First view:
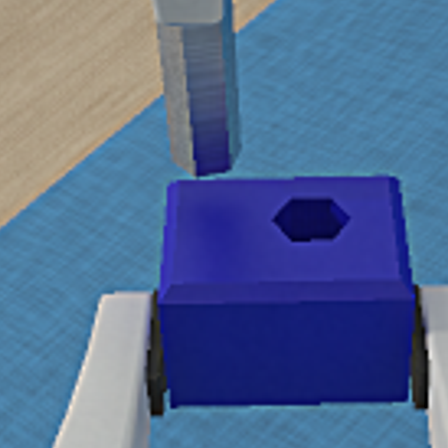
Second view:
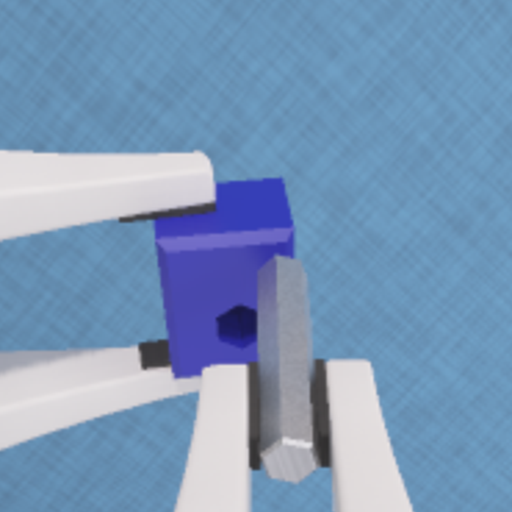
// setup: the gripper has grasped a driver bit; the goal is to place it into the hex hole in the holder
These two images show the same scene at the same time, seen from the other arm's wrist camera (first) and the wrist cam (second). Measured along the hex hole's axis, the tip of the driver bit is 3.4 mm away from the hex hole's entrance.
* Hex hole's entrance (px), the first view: (311, 219)
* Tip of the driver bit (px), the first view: (207, 157)
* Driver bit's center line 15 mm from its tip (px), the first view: (196, 36)
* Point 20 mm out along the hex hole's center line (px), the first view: (310, 46)
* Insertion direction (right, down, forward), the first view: [0.01, 0.71, 0.71]
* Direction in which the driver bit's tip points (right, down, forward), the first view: [0.01, 0.64, 0.77]
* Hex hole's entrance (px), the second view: (241, 326)
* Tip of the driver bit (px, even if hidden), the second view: (282, 275)
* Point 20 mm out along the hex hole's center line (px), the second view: (253, 412)
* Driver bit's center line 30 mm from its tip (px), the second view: (288, 412)
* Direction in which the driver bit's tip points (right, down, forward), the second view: [-0.04, -0.68, 0.73]
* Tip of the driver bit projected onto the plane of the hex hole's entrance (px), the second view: (280, 261)
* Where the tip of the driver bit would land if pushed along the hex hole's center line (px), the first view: (209, 184)
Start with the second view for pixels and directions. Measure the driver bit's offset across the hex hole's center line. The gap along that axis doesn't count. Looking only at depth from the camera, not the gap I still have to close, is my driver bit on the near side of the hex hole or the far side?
It's on the near side.
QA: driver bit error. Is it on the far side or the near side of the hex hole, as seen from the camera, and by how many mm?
Near side, 10.0 mm
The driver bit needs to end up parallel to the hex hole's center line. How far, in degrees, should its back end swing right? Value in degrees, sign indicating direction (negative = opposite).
5.2
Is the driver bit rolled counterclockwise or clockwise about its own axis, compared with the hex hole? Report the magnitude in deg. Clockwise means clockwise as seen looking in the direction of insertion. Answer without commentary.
Counterclockwise, 13.2°
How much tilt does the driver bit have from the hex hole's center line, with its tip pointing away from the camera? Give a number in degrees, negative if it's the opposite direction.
0.7
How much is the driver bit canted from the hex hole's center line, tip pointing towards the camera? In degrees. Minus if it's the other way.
-0.7
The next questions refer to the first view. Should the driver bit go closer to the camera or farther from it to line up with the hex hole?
Closer
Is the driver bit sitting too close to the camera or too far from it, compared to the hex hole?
Too far
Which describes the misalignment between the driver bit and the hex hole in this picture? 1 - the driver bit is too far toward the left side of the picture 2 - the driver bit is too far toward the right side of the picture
1
